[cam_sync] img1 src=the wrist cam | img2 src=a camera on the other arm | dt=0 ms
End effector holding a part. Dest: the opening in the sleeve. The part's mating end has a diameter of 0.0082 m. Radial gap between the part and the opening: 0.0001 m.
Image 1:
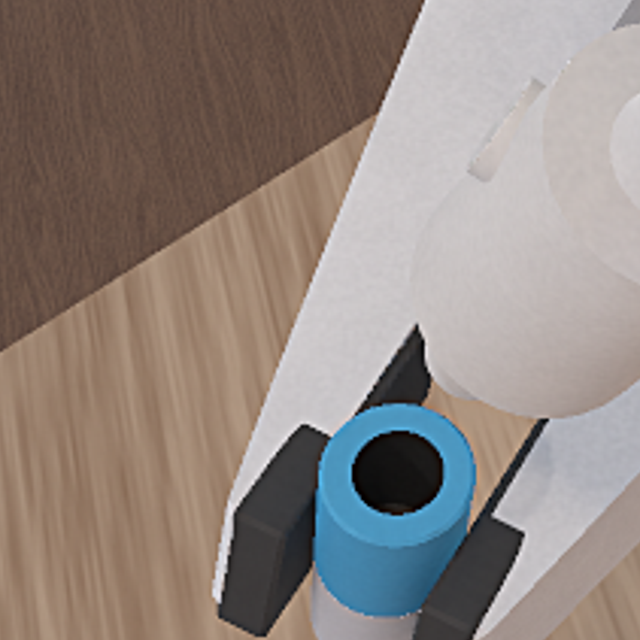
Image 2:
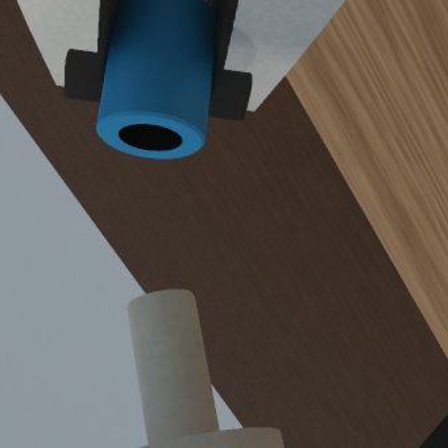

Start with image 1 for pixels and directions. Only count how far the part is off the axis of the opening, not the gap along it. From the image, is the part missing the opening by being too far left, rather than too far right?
No
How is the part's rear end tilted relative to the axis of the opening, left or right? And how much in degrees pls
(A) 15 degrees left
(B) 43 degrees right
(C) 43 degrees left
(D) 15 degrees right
D
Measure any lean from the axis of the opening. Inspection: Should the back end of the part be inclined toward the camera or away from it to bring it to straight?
The back end should be inclined 6° away from the camera.
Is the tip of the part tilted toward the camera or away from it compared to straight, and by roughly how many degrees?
Away from the camera, 6°
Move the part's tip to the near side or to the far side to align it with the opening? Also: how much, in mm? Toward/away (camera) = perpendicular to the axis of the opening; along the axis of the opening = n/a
near side, 2 mm
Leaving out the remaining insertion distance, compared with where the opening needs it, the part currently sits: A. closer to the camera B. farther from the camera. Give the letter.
B
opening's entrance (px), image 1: (398, 472)
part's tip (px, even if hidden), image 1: (469, 356)
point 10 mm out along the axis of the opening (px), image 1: (403, 428)
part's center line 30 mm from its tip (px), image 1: (594, 239)
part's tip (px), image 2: (160, 299)
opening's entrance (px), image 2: (150, 137)
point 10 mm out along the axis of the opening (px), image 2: (140, 209)
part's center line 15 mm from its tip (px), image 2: (182, 428)
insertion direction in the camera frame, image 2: [0.10, -0.88, 0.46]
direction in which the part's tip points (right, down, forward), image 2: [-0.19, -0.88, 0.44]
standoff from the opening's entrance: 22 mm
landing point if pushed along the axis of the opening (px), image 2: (180, 130)
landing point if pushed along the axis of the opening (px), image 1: (452, 459)
